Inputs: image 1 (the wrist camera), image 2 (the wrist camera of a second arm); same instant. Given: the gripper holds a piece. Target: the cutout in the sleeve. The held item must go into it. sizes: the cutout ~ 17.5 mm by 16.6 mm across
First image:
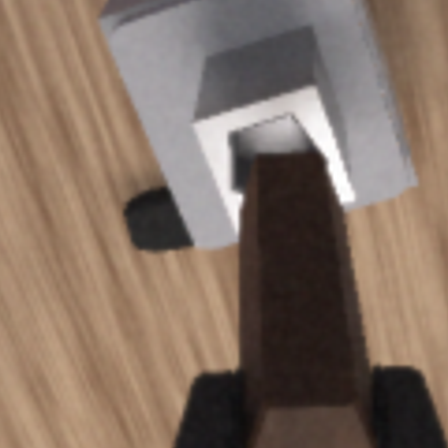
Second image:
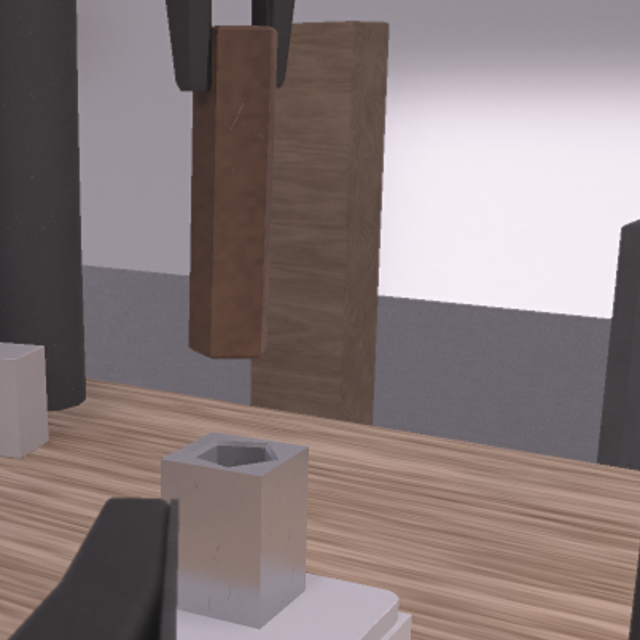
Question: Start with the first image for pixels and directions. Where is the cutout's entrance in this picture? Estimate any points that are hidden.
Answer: (274, 161)

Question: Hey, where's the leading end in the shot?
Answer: (290, 190)

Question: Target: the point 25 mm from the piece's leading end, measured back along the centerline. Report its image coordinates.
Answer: (296, 268)

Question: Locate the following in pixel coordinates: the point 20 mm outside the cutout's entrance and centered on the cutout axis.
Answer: (273, 213)

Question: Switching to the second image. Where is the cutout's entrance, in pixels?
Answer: (235, 452)

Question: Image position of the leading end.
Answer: (229, 352)

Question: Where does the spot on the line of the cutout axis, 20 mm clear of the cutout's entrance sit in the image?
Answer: (235, 362)

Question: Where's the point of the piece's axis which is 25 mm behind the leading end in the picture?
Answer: (233, 235)

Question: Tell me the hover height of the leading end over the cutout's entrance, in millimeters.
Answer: 21

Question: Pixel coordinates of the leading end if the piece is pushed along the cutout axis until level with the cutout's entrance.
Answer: (229, 445)

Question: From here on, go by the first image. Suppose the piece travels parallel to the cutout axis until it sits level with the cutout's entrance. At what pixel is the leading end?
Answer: (290, 137)

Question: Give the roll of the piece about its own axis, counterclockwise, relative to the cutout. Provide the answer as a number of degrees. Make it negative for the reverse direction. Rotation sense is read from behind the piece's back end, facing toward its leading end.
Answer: -17

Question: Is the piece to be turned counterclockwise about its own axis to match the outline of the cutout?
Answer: Yes

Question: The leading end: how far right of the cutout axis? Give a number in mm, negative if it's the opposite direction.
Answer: 3

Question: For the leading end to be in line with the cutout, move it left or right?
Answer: Left

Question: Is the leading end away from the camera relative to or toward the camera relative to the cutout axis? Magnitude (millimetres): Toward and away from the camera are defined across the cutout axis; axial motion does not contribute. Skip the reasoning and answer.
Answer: 5 mm toward

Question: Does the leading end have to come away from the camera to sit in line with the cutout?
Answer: Yes

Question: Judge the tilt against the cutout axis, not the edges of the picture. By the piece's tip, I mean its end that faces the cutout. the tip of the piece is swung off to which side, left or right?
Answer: left

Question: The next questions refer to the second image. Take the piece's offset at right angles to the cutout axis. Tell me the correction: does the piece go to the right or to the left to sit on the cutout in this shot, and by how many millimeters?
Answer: To the right, 1 millimeter
